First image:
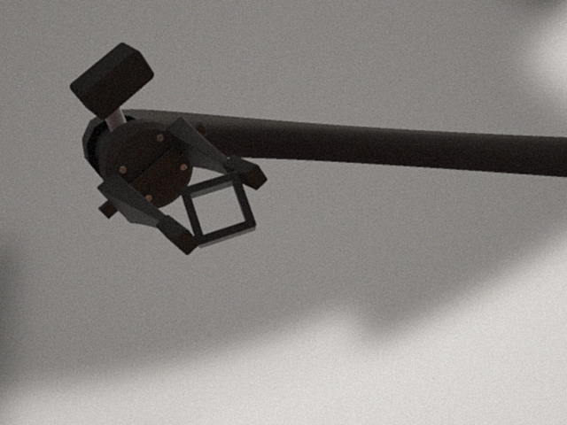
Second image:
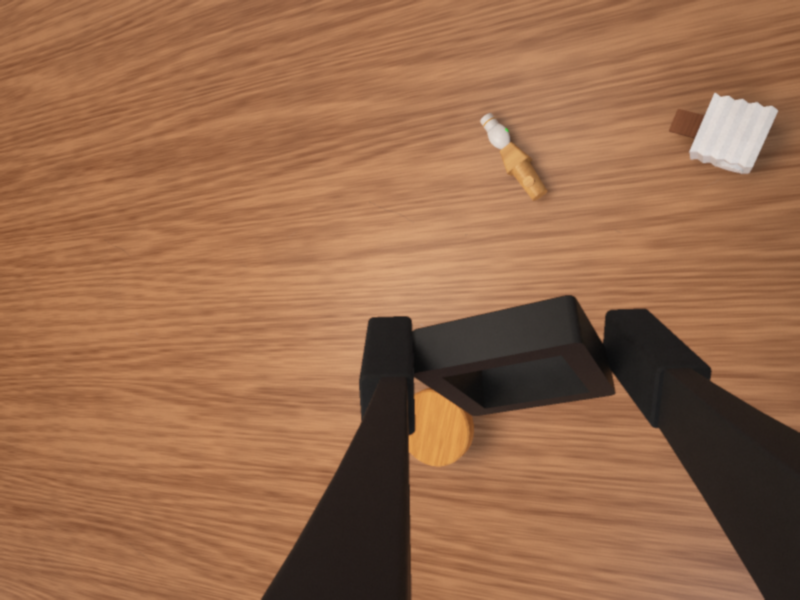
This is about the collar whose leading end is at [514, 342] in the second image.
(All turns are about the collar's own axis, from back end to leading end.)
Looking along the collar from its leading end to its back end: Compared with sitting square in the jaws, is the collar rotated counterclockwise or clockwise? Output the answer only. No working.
Clockwise
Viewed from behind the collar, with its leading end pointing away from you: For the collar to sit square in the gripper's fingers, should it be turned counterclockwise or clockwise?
Clockwise
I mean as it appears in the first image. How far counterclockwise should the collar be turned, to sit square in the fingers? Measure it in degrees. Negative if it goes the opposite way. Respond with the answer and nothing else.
26
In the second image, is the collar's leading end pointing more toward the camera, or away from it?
Away
